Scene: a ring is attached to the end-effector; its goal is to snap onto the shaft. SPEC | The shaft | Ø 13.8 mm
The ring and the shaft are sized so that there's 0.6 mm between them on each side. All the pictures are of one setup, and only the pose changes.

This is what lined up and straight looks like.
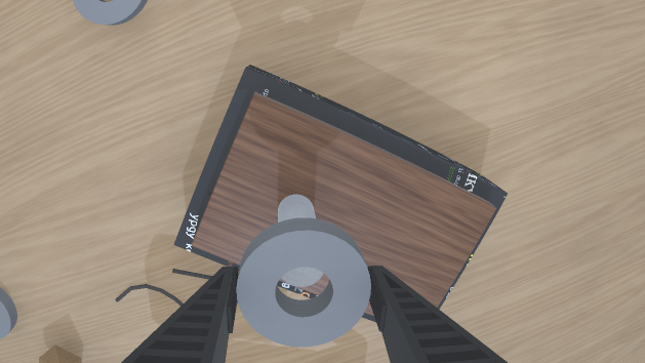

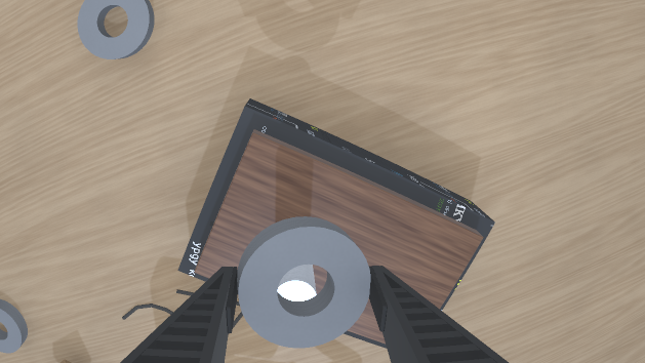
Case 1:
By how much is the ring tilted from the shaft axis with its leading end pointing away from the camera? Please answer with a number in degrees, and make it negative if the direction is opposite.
+3
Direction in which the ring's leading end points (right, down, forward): [-0.13, -0.26, 0.96]

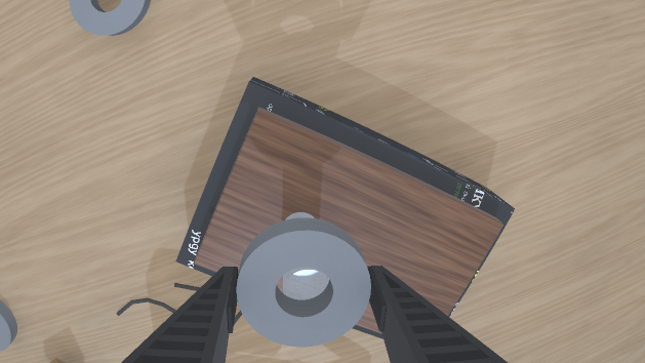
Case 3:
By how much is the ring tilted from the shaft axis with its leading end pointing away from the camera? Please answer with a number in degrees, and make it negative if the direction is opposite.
0
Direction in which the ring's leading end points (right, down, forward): [0.00, -0.33, 0.94]

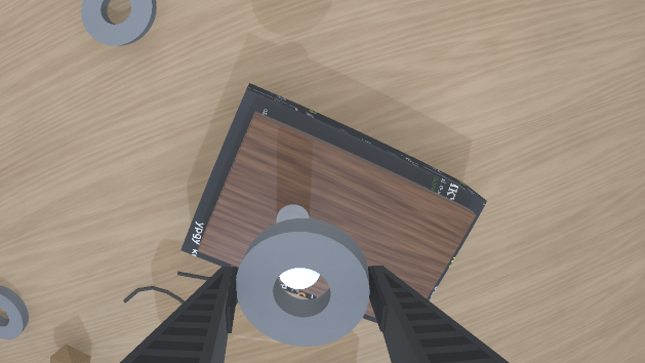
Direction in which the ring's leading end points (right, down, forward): [0.15, -0.35, 0.92]

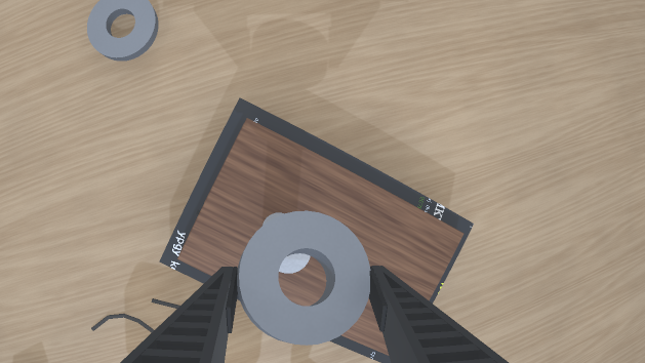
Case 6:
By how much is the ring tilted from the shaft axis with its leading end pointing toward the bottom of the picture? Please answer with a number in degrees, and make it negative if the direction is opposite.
+20
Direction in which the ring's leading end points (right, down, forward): [-0.16, 0.25, 0.95]

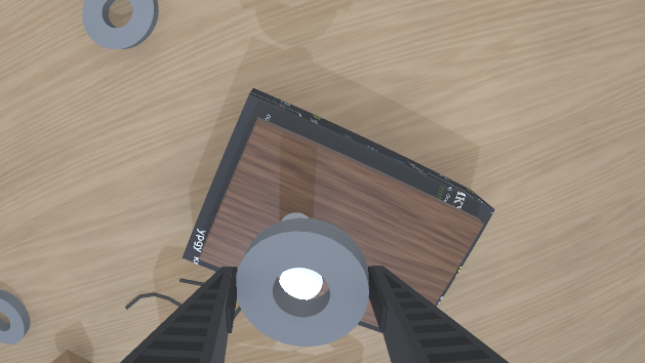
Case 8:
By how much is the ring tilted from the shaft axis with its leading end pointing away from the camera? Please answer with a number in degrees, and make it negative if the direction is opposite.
0
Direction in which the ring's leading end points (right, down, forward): [0.16, -0.35, 0.92]

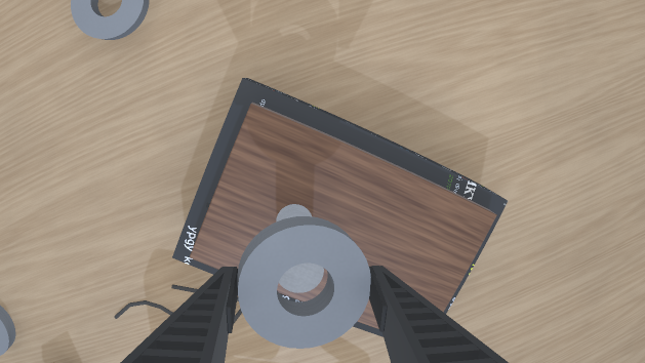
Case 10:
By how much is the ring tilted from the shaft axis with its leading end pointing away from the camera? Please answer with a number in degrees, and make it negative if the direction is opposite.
+2
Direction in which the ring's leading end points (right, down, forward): [-0.10, -0.23, 0.97]

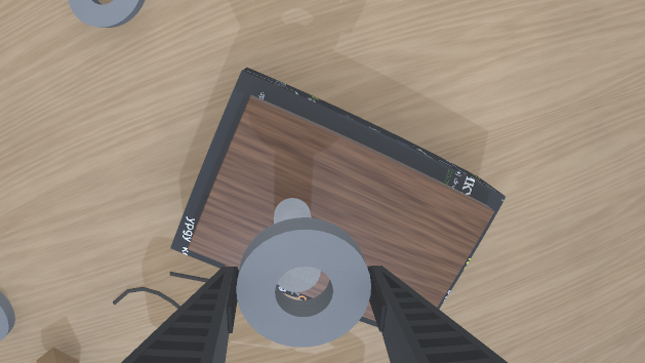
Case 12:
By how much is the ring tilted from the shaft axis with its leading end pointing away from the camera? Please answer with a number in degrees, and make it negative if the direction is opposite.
+1
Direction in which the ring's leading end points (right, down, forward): [0.00, -0.32, 0.95]
